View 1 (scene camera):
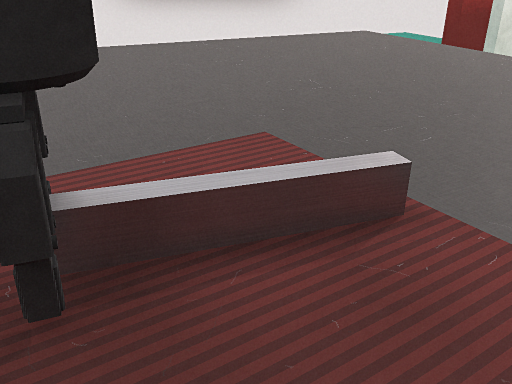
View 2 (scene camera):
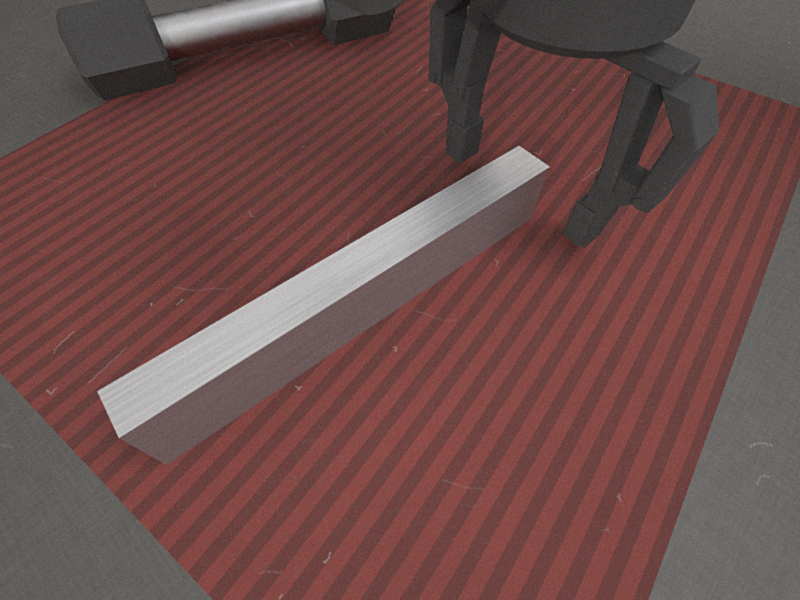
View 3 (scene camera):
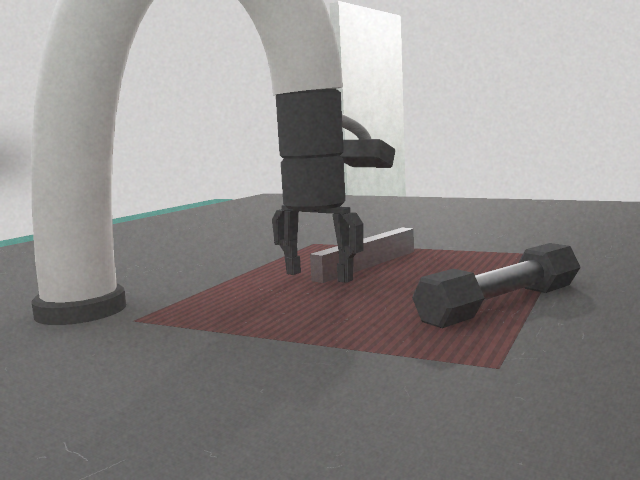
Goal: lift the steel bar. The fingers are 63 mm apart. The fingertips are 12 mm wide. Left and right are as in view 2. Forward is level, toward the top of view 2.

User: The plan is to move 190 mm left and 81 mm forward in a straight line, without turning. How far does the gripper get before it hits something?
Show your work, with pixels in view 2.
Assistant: Path of the gripper's tip: [516, 190] to [171, 89]
Height above the table: 7 mm to 7 mm
After 21 mm, a finger hits the steel bar at [534, 207].
Answer: About 21 mm
